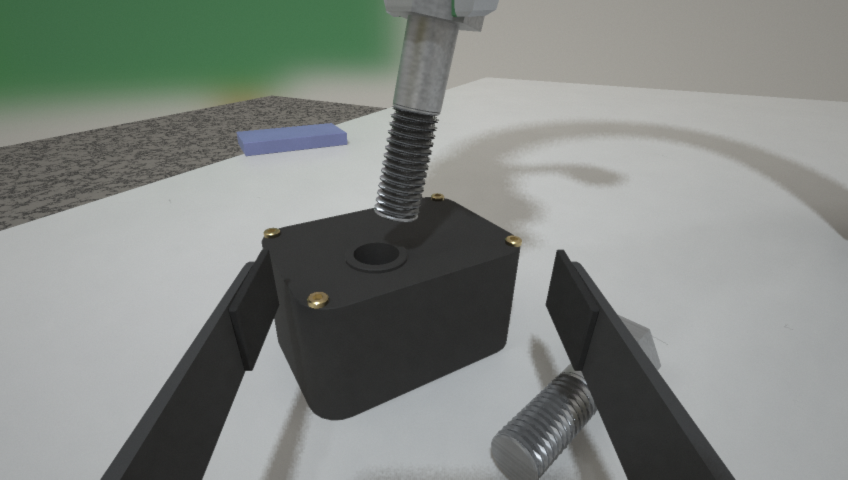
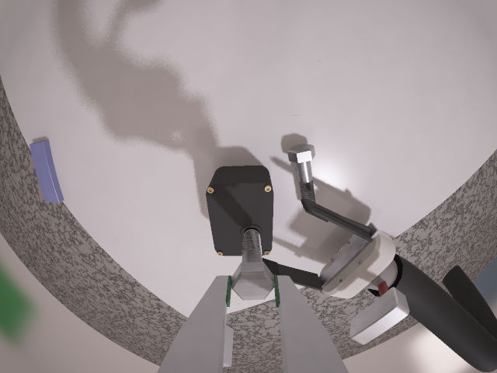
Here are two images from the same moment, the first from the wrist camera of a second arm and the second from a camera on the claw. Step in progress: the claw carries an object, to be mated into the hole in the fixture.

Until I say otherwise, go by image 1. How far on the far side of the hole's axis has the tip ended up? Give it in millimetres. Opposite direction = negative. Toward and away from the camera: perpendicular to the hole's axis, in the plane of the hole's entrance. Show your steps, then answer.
Image 1: tip at (395, 214), hole at (376, 253)
Image 2: tip at (251, 236), hole at (251, 233)
Let g be the gap along the axis, d the offset away from image 1's camera, and s the offset to the right in image 1
s ≈ 7.0 mm
In image 1 it looks 13.3 mm out along the axis: 0.88 g + 0.48 d - 0.01 s = 13.3
In image 2 it looks 0.1 mm across the axis (right is positive): -0.9 d + 0.43 s = 0.1
Solving: g = 13.4 mm, d = 3.2 mm
Final answer: +3.2
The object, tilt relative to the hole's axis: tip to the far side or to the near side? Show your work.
If it were straight, the object would be seen about 66° from end-on
It's seen about 71° from end-on
Its tail end leans 71 - 66 = 5° to the far side, so its tip points to the near side
Final answer: near side
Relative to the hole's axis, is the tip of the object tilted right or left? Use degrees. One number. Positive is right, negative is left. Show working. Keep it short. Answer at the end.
Tip at (395, 214)
50 mm back along its center line: (425, 61)
If it were straight, that would be at (395, 58)
The difference has a component of 31.6 px right
At about 3.34 px/mm, that's 31.6 / 3.34 = 9.5 mm
Its tail end leans asin(9.5 / 50) = 11° that way, so its tip points left
Final answer: -11
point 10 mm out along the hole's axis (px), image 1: (375, 227)
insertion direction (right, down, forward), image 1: [-0.01, 0.89, 0.46]
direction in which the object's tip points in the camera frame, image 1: [-0.19, 0.91, 0.38]
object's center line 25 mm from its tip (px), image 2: (252, 250)
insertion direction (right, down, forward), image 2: [0.00, -0.43, 0.90]
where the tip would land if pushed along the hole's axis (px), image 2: (251, 227)
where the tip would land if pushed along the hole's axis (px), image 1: (395, 248)
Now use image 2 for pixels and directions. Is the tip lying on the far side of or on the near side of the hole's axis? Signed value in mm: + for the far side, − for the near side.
-7.7
